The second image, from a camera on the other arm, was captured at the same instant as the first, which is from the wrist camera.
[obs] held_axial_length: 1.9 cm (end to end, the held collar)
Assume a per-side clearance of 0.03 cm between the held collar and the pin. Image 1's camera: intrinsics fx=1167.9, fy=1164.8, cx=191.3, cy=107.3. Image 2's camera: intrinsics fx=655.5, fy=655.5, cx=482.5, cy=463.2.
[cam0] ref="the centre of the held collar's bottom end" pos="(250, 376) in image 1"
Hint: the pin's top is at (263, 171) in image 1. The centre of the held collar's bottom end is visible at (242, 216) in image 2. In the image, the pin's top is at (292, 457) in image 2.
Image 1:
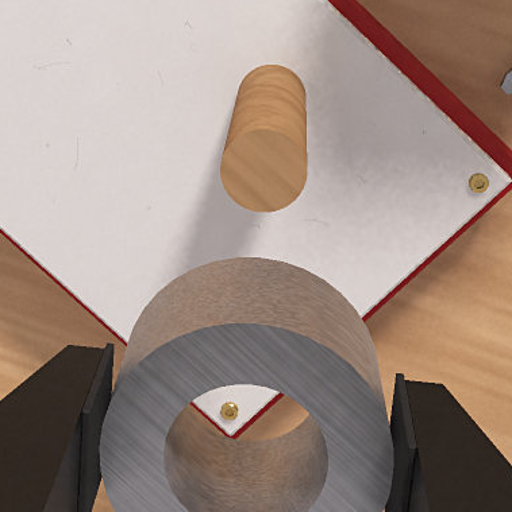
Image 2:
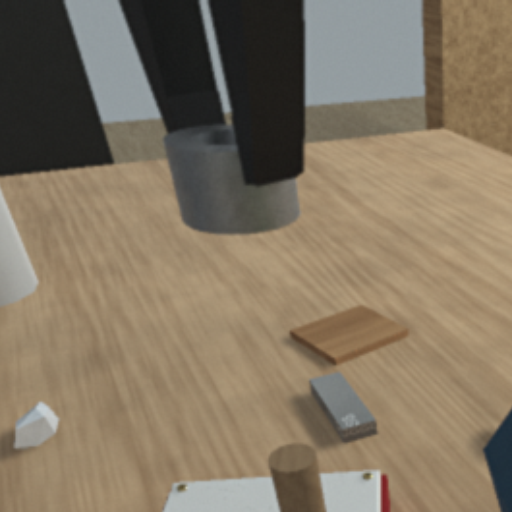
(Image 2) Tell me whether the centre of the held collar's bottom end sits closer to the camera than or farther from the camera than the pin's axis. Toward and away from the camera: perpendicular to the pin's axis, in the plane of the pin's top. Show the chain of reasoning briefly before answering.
Image 2: leading end at (242, 216), pin at (292, 457)
Image 1: leading end at (250, 376), pin at (263, 171)
Let g be the gap along the axis, d the offset away from image 2's camera, and s the offset to the right in image 2
s ≈ 0.0 mm
In image 2 it looks 63.9 mm out along the axis: 0.81 g + 0.59 d = 63.9
In image 1 it looks 1.1 mm across the axis (right is positive): -0.9 d + 0.43 s = 1.1
Solving: g = 79.8 mm, d = -1.2 mm
Answer: Closer
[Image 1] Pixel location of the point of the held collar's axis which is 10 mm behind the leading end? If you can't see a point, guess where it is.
(247, 418)
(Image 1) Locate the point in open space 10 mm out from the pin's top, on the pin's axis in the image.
(261, 187)
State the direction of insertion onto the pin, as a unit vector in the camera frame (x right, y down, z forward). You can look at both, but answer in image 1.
[0.09, -0.23, 0.97]
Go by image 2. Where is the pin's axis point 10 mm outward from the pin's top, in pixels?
(287, 433)
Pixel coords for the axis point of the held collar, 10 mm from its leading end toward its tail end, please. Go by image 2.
(235, 175)
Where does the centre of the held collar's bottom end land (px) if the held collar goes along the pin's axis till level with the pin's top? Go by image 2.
(292, 459)
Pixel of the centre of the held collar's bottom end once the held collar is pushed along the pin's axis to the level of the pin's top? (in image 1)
(269, 174)
